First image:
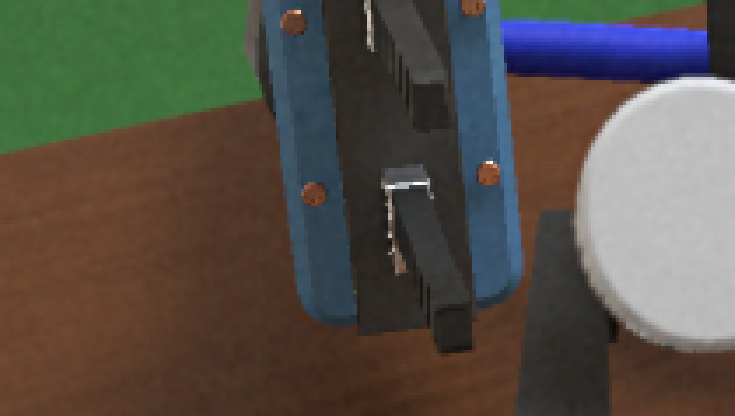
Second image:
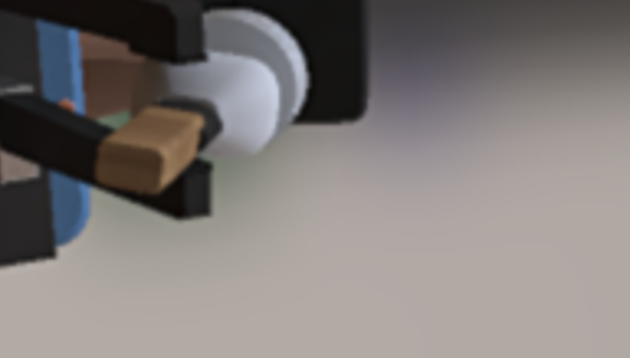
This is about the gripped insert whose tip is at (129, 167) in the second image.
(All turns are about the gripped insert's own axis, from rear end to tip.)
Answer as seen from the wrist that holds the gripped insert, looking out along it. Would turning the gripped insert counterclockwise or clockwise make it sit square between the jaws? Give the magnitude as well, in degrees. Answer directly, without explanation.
10° clockwise
